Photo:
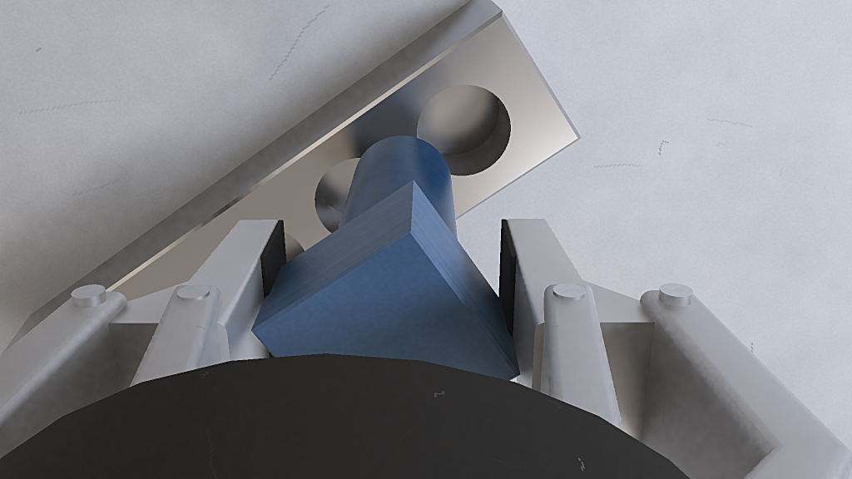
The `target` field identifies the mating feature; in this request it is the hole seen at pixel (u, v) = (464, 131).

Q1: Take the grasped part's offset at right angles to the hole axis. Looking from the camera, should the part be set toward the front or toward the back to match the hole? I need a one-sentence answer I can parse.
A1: It should be set toward the front.
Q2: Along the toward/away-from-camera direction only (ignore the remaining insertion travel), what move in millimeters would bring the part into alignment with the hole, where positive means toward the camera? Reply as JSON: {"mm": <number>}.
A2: {"mm": 4.0}
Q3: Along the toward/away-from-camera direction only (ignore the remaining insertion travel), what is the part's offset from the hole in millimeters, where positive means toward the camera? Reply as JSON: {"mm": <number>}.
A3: {"mm": -4.0}
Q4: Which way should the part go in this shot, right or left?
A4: It should go right.
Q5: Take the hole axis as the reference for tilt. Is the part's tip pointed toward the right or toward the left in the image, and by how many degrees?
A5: Toward the right, 4°
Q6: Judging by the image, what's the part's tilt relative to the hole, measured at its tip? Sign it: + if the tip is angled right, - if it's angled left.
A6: 4°
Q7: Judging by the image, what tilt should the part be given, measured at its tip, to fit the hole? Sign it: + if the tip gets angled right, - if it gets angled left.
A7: -4°
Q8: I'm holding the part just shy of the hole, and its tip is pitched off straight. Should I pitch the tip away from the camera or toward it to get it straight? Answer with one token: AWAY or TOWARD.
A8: TOWARD
